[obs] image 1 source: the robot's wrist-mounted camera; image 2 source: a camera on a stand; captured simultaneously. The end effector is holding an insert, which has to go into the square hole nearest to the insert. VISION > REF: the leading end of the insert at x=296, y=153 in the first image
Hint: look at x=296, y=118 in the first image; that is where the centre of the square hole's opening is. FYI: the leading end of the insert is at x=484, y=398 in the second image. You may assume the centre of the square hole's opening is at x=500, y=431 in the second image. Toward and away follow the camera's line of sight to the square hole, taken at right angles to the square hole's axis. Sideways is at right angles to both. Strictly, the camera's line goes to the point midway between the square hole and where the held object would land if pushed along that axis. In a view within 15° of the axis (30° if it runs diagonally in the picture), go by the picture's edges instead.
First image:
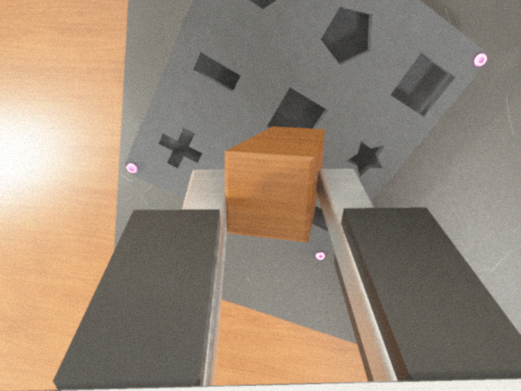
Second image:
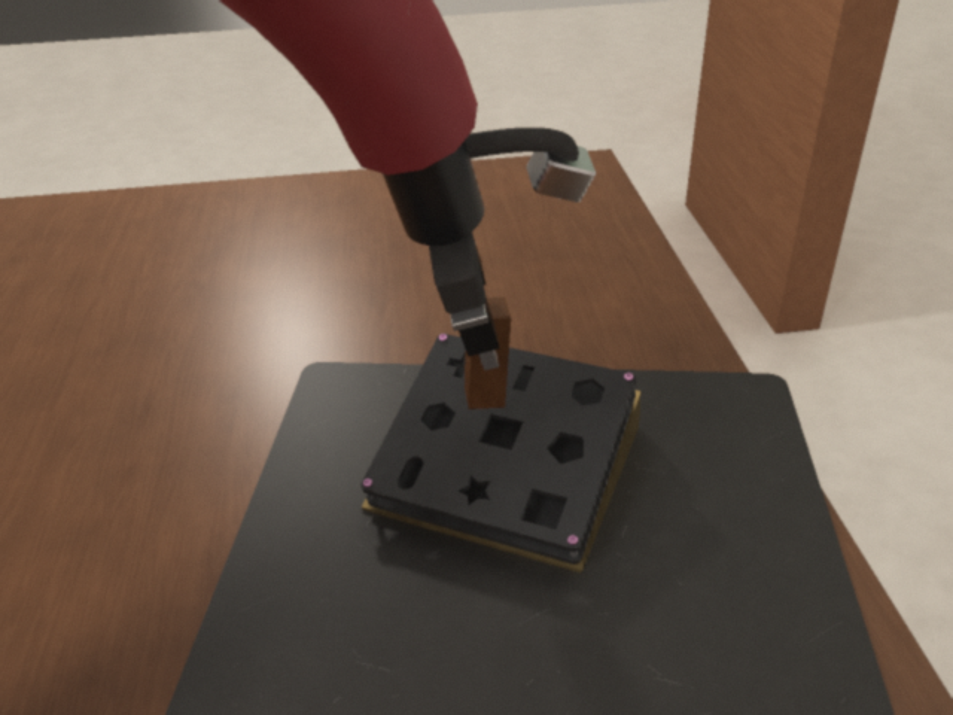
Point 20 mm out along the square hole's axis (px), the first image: x=300, y=128
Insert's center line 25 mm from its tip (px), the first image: x=290, y=163
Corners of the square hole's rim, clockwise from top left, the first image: x=289, y=87, x=328, y=110, x=303, y=147, x=266, y=126
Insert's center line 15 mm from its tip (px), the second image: x=485, y=381
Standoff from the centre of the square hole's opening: 39.3 mm
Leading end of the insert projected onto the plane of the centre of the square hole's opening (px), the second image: x=490, y=429
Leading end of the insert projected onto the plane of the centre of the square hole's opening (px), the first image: x=289, y=130
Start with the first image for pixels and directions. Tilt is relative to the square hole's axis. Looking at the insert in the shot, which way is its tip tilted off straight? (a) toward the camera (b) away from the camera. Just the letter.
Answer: b
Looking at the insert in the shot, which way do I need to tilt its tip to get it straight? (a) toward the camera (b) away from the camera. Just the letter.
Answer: a
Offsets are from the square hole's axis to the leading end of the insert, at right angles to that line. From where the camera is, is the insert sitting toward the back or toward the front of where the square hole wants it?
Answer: back
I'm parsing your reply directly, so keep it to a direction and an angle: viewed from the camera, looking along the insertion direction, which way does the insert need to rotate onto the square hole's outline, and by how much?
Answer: clockwise 29°
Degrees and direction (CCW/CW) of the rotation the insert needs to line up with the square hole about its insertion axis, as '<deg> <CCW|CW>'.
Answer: 29 CW
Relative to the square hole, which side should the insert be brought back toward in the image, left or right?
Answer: Right
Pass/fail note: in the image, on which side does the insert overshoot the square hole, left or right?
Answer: Left
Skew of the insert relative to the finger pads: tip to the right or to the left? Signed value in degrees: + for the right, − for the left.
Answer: 14
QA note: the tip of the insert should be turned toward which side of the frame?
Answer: Left
